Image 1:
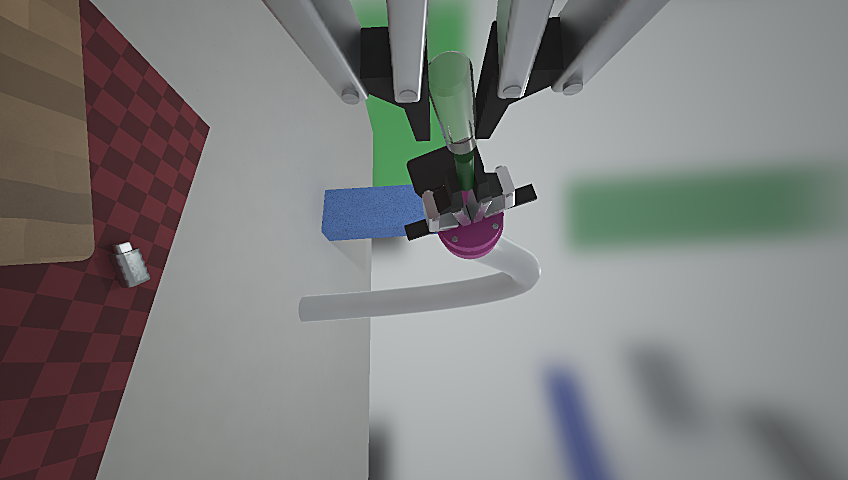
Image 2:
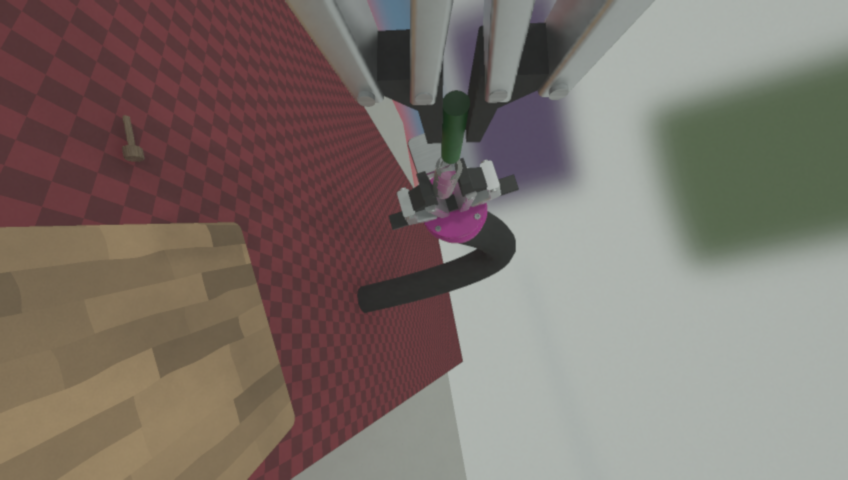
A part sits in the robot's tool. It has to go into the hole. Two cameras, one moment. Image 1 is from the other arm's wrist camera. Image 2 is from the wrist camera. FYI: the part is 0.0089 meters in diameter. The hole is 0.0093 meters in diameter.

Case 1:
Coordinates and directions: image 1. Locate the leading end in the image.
[464, 154]

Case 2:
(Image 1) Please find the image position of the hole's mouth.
[461, 138]

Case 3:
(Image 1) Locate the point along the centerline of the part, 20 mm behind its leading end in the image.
[465, 171]

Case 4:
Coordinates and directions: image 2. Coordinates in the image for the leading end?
[450, 154]

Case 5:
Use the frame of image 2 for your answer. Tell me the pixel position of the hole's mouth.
[448, 167]

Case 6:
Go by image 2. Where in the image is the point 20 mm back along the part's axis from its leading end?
[452, 132]

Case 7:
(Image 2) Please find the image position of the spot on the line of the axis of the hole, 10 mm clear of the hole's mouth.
[451, 159]

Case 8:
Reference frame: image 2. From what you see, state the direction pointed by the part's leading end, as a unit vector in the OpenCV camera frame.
[0.05, 0.12, 0.99]

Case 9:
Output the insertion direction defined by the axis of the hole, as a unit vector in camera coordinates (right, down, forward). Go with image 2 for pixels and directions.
[-0.02, 0.09, 1.00]

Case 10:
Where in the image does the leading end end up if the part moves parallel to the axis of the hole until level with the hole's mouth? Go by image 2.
[447, 164]

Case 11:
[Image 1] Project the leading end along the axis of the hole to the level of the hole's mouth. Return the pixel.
[461, 142]

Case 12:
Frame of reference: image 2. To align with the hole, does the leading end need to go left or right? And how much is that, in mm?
0.9 mm right

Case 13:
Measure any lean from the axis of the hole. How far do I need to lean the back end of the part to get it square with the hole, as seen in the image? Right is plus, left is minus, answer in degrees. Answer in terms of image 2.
4.1°

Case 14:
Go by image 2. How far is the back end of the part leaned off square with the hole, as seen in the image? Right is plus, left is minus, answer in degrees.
-4.1°

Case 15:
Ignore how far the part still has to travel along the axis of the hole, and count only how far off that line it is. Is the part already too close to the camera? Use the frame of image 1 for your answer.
Yes

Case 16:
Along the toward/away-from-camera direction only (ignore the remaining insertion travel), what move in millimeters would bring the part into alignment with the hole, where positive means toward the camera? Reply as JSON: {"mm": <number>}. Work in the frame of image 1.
{"mm": -1.4}
